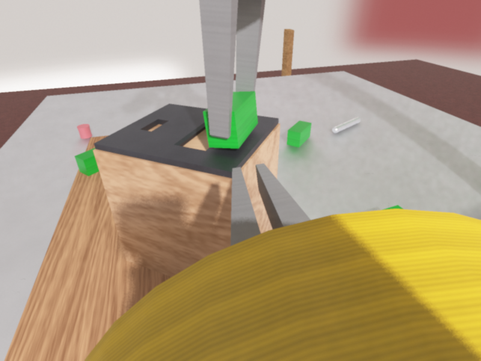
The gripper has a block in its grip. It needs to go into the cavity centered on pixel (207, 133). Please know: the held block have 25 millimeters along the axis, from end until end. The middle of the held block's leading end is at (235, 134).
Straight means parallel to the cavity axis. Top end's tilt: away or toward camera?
away
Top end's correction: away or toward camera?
toward
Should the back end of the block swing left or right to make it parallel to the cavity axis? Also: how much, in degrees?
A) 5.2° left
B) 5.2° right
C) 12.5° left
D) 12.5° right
B
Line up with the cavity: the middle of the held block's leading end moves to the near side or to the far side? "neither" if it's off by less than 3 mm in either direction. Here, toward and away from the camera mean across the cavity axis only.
far side
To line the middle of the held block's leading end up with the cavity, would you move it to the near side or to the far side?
far side
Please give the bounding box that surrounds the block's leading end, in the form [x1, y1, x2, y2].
[209, 122, 257, 148]
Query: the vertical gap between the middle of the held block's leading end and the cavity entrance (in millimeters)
3.7 mm
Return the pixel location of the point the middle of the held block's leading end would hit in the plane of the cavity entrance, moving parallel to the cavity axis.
(235, 139)
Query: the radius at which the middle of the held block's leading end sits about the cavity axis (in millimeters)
24.5 mm
